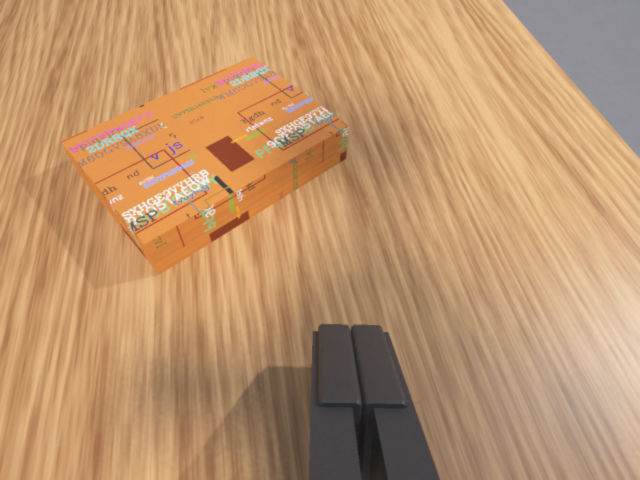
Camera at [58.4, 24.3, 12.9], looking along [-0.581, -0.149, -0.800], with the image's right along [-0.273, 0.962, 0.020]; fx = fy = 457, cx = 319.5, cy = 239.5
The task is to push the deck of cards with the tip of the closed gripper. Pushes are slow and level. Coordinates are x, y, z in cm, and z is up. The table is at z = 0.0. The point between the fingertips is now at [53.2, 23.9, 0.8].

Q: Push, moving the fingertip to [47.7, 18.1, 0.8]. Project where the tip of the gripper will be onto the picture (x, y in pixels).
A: [233, 175]

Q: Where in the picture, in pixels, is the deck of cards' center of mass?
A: [212, 150]

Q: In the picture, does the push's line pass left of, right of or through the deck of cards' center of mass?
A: Through it

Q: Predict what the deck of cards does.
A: It slides along with almost no turn.
